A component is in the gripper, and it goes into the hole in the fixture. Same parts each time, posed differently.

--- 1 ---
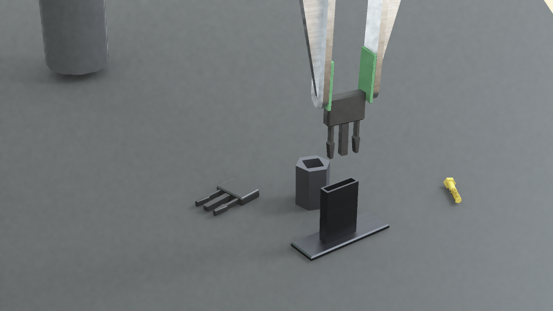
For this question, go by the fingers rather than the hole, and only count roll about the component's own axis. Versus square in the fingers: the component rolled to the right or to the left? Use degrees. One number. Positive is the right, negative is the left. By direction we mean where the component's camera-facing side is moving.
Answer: 1
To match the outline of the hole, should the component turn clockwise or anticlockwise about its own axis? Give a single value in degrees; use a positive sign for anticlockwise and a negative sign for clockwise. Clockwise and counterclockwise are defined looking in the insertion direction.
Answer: 10
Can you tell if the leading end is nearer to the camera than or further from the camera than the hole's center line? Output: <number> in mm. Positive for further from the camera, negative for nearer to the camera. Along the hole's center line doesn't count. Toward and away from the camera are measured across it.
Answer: 2
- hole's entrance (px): [339, 184]
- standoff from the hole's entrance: 21 mm

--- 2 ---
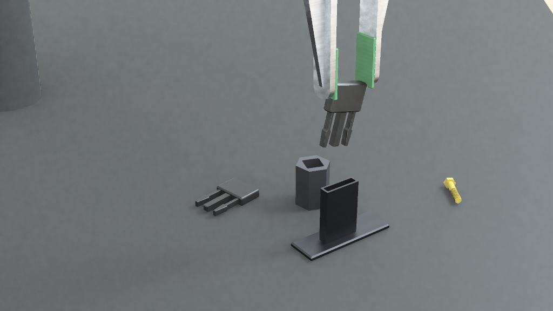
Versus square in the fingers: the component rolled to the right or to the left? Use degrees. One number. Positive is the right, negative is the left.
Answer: 0
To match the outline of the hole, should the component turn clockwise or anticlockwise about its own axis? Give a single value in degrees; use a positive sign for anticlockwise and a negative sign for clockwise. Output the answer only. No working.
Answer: -2
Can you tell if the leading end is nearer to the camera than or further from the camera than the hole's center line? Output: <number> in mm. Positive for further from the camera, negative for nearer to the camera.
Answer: -4
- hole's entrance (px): [339, 184]
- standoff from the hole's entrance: 31 mm

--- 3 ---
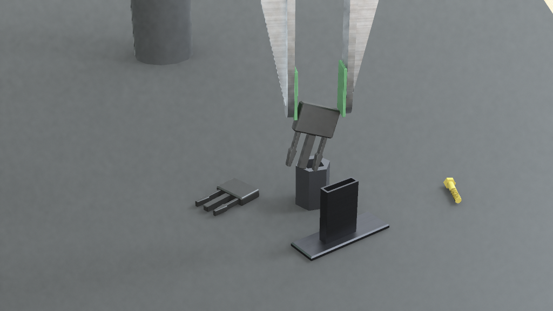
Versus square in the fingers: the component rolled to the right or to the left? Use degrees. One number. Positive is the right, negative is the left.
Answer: 9
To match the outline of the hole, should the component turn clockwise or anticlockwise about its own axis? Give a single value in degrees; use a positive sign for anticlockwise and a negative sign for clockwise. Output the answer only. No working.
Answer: 19
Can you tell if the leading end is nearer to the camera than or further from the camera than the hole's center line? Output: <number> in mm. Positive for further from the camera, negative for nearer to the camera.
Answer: -6
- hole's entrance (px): [339, 184]
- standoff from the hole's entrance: 15 mm

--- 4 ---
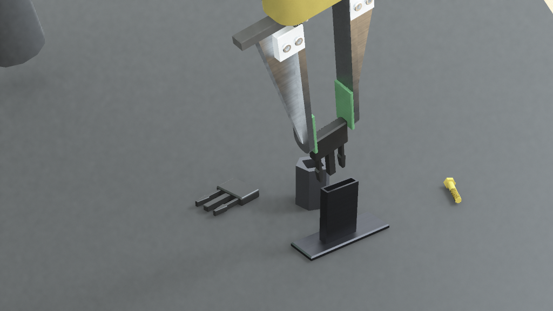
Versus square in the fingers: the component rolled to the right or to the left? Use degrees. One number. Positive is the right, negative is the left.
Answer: 0
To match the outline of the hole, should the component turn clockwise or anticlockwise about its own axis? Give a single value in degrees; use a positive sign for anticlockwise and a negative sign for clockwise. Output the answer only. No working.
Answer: 0
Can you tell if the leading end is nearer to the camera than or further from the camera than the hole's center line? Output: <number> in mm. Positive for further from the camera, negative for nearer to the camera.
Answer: 6
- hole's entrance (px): [339, 184]
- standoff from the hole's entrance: 6 mm

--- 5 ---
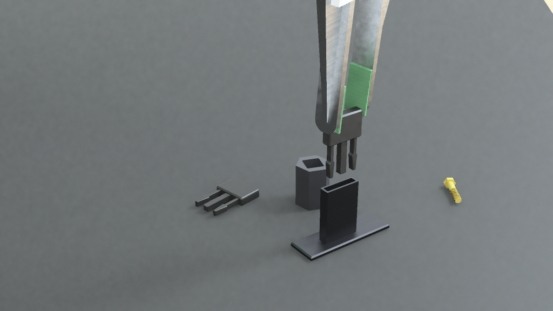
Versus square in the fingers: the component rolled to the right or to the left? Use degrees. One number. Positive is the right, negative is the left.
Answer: -17
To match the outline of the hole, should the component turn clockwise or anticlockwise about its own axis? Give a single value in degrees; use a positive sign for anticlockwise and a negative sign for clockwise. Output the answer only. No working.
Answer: 0
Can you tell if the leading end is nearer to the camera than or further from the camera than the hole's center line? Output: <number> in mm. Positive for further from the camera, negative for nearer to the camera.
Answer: -6
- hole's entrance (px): [339, 184]
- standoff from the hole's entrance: 12 mm

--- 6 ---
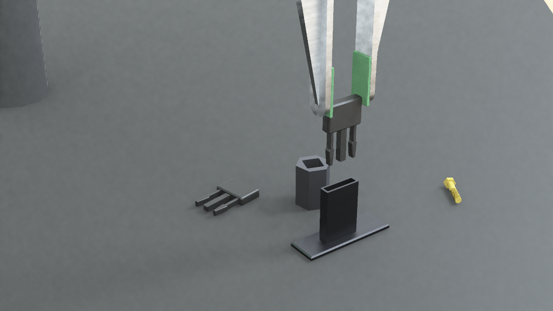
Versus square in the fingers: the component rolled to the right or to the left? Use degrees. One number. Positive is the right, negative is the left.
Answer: 0
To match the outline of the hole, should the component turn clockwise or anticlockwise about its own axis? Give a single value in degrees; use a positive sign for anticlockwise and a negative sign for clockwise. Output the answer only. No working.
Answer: 0
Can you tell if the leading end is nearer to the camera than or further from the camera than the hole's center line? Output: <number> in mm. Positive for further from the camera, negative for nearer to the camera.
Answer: 0
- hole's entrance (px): [339, 184]
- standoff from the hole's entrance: 18 mm

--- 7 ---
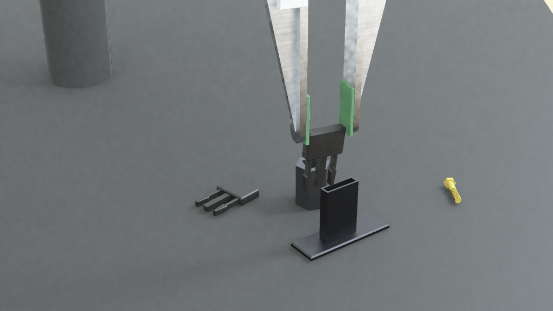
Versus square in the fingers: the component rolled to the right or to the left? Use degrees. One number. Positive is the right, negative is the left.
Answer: 7
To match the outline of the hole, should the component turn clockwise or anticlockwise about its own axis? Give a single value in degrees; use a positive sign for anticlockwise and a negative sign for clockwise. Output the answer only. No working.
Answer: 6
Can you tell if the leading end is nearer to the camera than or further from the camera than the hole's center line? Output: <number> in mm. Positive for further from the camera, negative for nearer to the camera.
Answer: -13
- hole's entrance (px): [339, 184]
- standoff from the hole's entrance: 5 mm

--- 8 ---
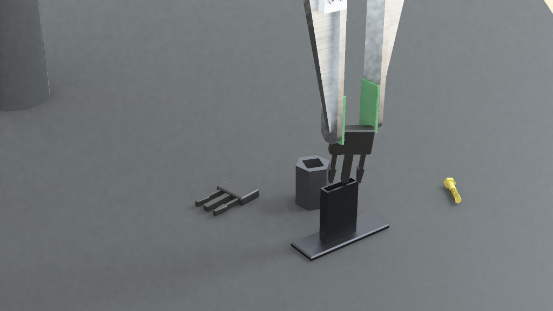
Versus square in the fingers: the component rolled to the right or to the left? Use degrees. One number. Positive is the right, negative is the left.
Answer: -29
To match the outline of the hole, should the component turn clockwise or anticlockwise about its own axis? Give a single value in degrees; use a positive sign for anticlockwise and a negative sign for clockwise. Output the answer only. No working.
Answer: 28
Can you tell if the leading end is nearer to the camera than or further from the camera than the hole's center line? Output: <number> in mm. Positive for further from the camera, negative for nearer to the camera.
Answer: 3
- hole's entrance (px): [339, 184]
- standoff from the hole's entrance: 1 mm
